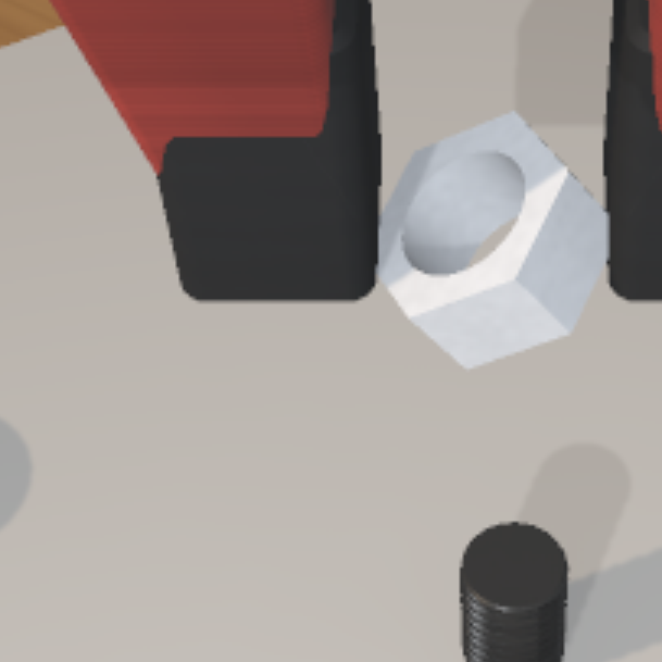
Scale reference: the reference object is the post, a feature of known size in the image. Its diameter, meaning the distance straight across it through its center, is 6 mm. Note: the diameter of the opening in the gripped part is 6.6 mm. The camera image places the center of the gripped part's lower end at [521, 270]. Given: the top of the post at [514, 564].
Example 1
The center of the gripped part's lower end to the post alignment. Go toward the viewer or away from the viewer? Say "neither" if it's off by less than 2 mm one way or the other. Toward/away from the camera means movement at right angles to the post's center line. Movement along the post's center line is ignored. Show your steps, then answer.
Leading end at [521, 270], post at [514, 564]
Gap along the axis ≈ 21.4 mm
Pushed straight on, it lands at [517, 521]
Its miss has a component of 43.3 px away from the viewer
Scale that way ≈ 15.36 px/mm
Offset = 43.3 / 15.36 = 2.8 mm
Answer: Toward

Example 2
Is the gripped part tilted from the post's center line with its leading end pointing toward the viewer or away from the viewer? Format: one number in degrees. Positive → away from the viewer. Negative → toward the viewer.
4

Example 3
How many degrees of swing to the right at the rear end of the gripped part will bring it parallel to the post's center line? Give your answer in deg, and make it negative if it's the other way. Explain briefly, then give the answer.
Leading end at [521, 270]
10 mm back along its center line: [401, 152]
If it were straight, that would be at [523, 119]
The difference has a component of 121.4 px to the left
At about 23.15 px/mm, that's 121.4 / 23.15 = 5.2 mm
Its rear end leans asin(5.2 / 10) = 31° that way, so its leading end points to the right
Answer: 31
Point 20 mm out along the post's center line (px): [516, 335]
